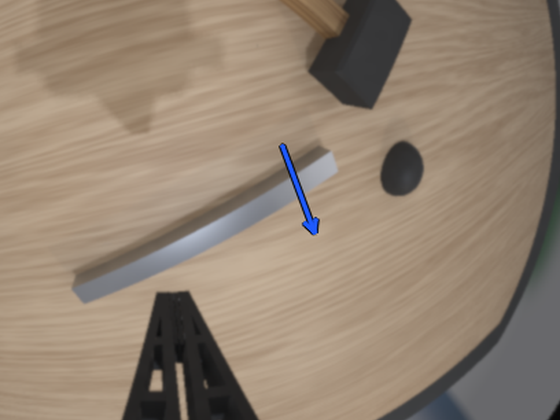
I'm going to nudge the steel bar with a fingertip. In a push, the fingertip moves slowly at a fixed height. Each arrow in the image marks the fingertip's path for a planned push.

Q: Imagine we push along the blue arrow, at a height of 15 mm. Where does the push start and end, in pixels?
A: From (282, 146) to (314, 232)

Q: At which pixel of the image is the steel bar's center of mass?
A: (203, 232)

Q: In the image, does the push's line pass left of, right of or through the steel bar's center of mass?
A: Right of it

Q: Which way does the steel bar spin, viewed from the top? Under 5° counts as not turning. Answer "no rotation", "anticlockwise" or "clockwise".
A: clockwise
